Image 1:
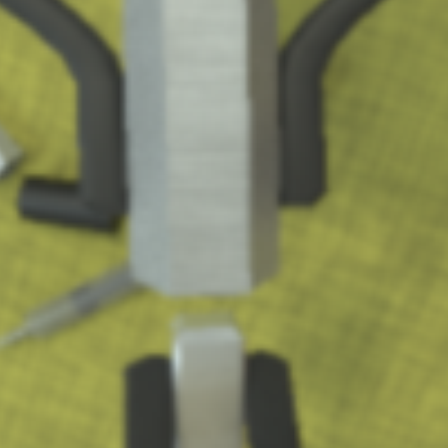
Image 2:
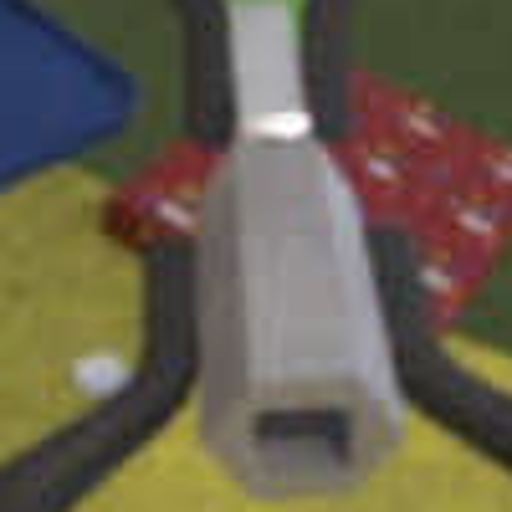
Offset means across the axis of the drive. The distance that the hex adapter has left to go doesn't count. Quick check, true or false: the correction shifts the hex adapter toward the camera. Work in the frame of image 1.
True
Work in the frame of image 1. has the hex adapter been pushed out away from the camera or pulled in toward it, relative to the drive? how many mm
pushed out away from the camera, 3 mm
